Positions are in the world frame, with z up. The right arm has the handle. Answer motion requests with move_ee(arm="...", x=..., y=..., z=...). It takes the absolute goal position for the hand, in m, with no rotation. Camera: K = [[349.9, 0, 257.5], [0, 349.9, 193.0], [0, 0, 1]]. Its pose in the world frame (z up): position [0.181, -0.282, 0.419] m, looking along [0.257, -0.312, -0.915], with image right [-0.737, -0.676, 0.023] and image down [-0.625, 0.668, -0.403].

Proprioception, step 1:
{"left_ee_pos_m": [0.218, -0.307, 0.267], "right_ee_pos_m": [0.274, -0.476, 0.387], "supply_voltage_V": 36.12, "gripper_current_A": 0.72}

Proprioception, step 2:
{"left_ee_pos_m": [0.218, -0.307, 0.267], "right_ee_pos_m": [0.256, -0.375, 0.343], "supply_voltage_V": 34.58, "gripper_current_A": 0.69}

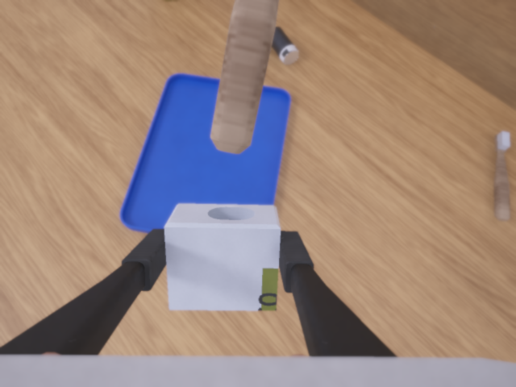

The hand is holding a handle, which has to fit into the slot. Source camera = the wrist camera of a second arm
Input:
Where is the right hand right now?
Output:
[0.256, -0.375, 0.343]
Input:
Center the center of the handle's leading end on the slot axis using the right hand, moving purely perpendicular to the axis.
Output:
move_ee(arm="right", x=0.255, y=-0.376, z=0.342)
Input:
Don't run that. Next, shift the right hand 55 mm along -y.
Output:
move_ee(arm="right", x=0.256, y=-0.430, z=0.343)
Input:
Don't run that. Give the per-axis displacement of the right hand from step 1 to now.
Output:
[-0.018, 0.101, -0.044]
